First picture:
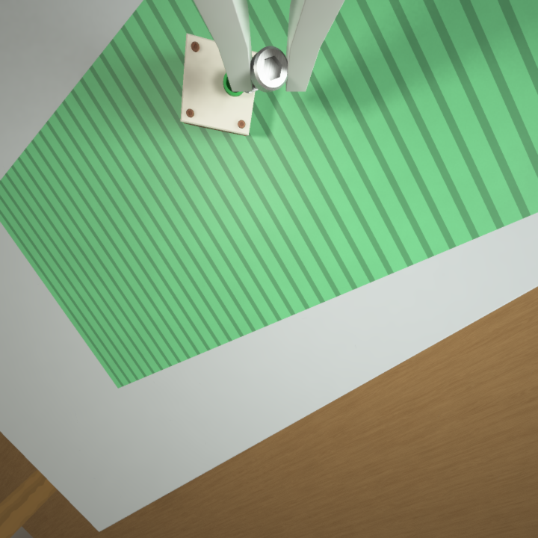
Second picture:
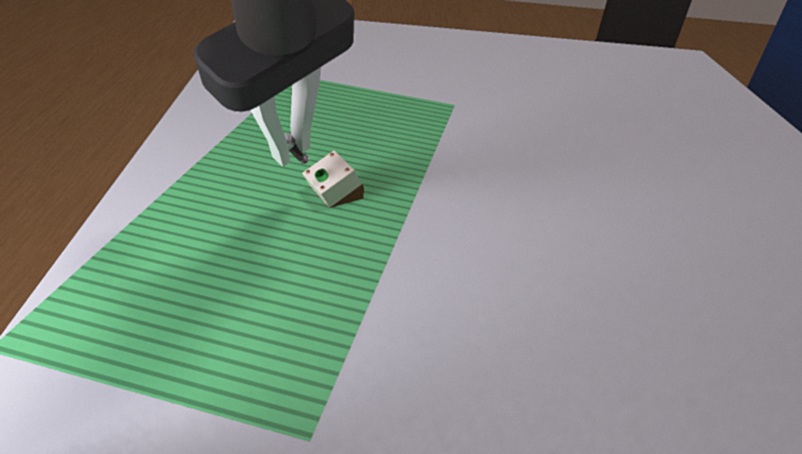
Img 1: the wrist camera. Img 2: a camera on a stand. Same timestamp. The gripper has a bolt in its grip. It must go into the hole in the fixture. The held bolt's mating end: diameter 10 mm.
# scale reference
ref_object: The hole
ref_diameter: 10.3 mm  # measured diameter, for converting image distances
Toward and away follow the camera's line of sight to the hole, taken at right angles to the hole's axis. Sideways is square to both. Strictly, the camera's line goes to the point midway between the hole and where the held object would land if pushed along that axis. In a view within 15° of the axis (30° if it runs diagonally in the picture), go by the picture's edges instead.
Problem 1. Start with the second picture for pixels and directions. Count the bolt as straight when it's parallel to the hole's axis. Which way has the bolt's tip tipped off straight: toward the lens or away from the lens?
Away from the lens, by 4°.
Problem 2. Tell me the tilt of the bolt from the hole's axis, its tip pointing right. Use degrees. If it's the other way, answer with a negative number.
11
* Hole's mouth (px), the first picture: (234, 82)
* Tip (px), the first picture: (247, 82)
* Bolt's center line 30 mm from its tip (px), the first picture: (267, 71)
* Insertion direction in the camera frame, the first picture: [-0.15, -0.40, 0.90]
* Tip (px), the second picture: (305, 160)
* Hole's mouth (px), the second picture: (320, 173)
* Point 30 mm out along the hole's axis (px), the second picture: (308, 153)
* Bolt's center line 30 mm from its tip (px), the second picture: (288, 143)
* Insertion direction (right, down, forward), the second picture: [0.30, 0.60, 0.74]
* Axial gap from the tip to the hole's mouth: 23 mm
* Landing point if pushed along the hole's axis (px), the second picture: (314, 175)
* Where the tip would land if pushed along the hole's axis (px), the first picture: (244, 88)
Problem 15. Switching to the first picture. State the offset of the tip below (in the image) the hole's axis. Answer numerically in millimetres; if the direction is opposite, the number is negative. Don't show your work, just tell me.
3
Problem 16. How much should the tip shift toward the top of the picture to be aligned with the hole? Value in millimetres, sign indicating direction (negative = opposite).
3
